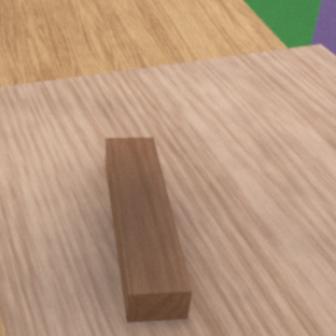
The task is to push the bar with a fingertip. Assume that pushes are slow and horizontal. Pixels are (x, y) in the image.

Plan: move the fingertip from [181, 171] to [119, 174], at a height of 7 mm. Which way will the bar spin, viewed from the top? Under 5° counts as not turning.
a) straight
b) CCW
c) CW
b
